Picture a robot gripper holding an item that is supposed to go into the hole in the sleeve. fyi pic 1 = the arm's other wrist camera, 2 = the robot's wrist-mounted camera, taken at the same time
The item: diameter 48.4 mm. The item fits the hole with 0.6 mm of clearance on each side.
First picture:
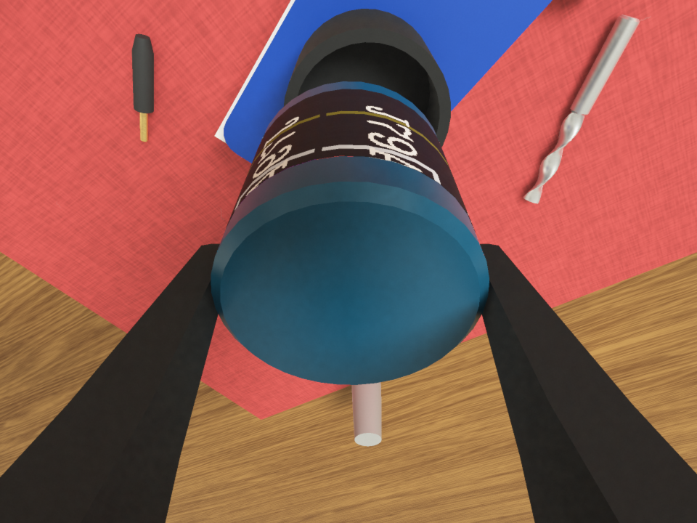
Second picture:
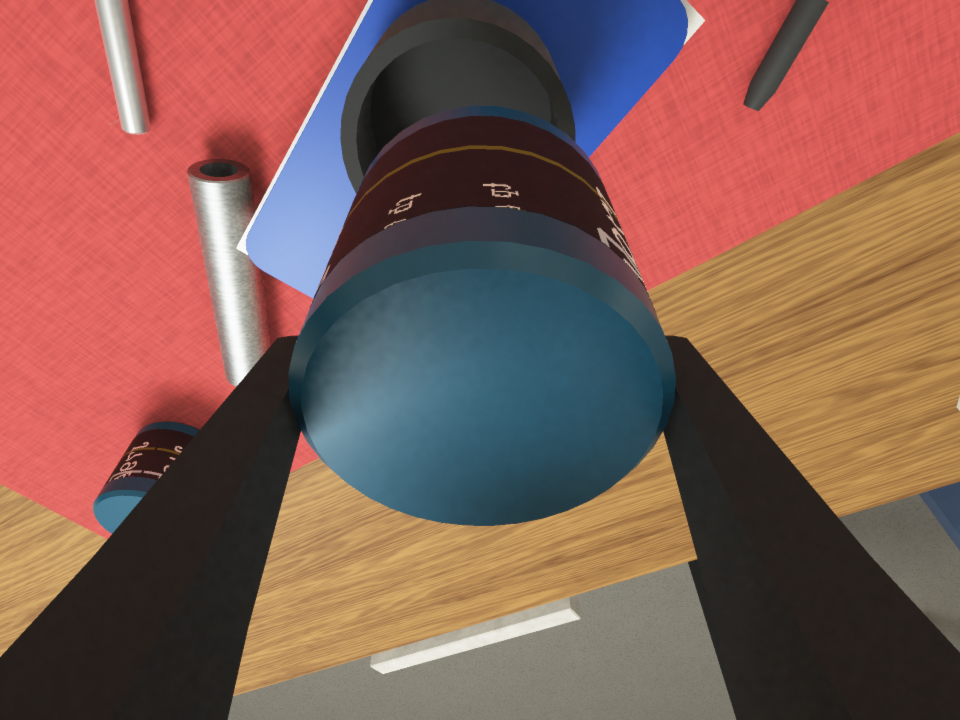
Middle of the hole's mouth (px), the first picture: [366, 122]
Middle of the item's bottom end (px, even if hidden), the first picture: [350, 174]
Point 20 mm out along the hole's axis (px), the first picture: [368, 147]
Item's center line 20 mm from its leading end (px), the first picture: [350, 215]
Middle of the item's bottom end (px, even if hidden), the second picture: [482, 235]
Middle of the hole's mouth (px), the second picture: [458, 152]
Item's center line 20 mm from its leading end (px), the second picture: [482, 291]
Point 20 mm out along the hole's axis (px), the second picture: [455, 185]
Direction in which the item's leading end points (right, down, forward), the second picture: [0.00, -0.64, 0.77]
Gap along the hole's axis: 0.0401 m
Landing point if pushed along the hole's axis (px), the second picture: [481, 158]
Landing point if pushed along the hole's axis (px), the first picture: [350, 117]
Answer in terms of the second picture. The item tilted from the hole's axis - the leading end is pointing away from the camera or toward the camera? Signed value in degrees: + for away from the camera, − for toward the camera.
0
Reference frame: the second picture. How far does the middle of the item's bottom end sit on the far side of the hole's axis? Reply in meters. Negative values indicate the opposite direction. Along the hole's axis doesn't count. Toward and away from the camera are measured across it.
0.0012
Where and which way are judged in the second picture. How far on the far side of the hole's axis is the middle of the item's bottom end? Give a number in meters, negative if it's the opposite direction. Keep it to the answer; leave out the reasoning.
0.0012
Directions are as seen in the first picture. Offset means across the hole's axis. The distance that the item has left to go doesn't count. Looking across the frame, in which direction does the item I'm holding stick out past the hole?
To the left.
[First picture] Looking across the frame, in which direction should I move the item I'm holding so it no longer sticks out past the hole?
To the right.
